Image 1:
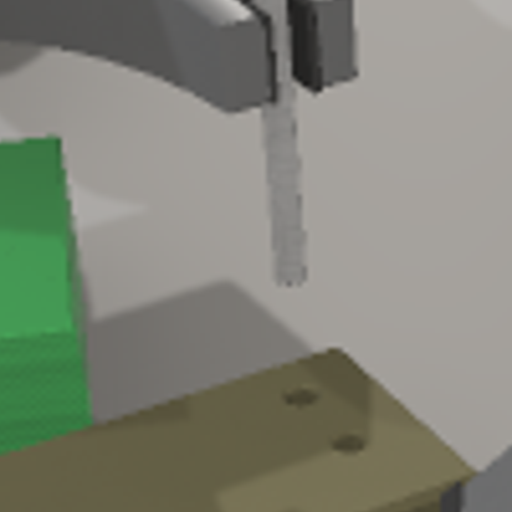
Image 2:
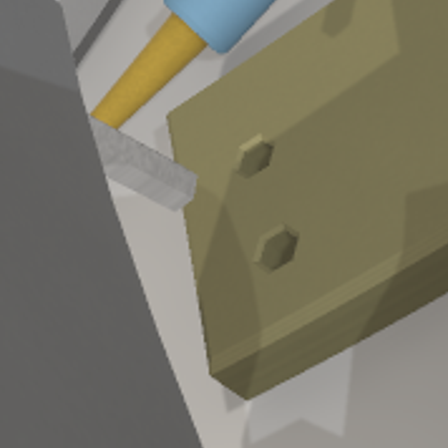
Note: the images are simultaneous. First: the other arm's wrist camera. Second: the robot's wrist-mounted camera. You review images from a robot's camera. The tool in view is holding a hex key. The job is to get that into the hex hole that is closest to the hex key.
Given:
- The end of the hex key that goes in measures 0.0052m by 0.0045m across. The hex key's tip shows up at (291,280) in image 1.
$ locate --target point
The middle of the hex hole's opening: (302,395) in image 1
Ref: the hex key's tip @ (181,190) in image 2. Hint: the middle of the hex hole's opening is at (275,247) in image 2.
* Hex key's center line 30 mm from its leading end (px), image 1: (275,74)
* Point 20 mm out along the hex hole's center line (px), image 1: (291,277)
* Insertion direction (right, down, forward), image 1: [0.04, 0.78, 0.63]
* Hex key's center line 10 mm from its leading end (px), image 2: (118,156)
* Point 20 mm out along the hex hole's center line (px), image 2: (175,162)
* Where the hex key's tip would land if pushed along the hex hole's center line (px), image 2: (272,266)
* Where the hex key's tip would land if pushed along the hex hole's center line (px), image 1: (300,386)
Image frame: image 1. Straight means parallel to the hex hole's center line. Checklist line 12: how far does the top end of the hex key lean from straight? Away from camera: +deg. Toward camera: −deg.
10°
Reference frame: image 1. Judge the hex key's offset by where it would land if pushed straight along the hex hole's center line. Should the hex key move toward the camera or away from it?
toward
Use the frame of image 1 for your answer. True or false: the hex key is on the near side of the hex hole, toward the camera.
False
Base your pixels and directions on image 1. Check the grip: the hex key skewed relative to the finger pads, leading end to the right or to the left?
Left
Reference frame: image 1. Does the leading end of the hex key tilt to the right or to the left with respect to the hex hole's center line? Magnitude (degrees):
Left, 1°
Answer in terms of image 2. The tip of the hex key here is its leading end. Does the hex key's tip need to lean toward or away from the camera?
It needs to lean toward the camera.
